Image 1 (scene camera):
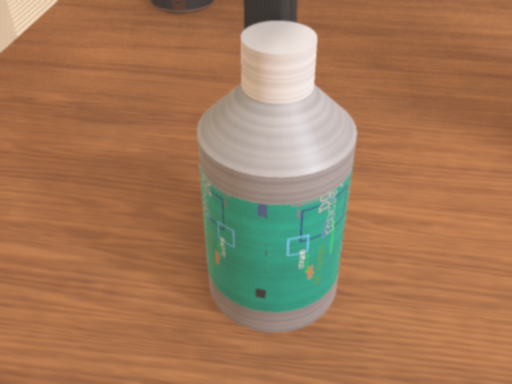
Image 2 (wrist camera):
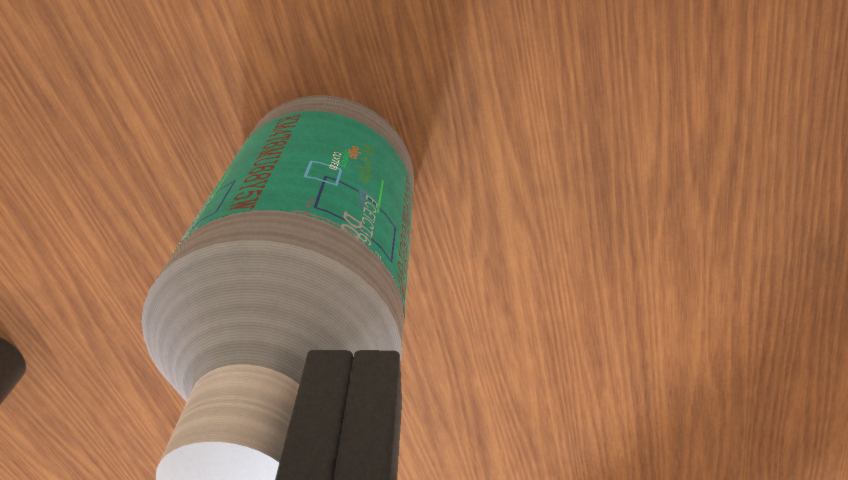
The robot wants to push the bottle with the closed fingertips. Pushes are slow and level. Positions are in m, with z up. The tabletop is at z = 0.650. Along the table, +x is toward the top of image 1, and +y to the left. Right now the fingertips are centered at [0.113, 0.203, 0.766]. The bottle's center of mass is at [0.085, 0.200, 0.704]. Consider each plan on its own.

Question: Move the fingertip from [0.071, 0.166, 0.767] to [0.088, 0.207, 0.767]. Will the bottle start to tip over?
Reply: Yes

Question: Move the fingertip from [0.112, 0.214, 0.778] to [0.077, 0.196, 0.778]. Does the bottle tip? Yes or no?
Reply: Yes
